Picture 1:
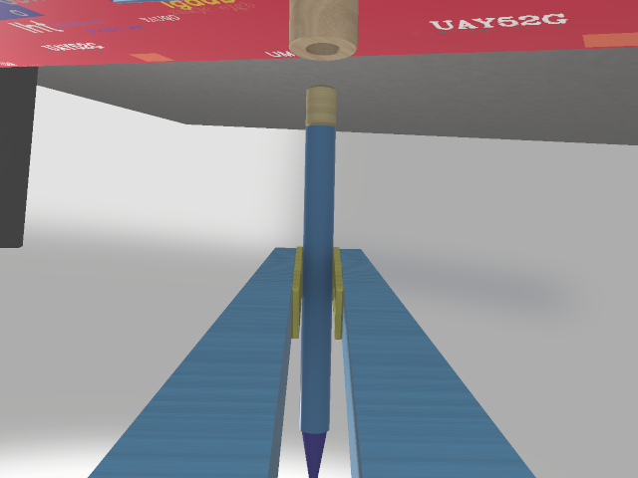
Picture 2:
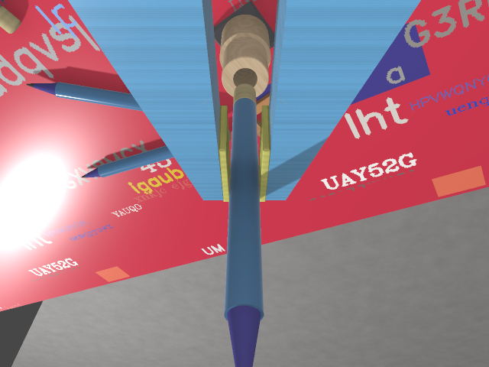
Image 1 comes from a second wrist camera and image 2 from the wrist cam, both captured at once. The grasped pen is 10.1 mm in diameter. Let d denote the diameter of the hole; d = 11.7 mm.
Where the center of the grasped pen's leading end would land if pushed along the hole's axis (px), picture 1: x=322, y=49
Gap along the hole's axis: 13.0 mm
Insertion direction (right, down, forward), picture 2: [0.00, -0.66, 0.75]
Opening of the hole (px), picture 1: x=323, y=49
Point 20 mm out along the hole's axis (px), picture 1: x=322, y=109
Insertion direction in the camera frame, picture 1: [0.02, -1.00, 0.01]
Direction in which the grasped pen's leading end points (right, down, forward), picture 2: [0.00, -0.66, 0.75]

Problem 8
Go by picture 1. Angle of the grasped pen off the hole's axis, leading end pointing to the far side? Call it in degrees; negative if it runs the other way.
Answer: 0

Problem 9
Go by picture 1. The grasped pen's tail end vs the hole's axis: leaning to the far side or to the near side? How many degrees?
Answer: 0 degrees
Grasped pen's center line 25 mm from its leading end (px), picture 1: x=320, y=163
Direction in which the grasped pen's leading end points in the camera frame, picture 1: [0.02, -1.00, 0.01]
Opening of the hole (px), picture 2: x=245, y=79
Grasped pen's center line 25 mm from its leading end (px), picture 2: x=244, y=123
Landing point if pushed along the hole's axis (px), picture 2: x=244, y=79
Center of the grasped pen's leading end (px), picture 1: x=321, y=88
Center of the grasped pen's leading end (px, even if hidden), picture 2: x=244, y=92
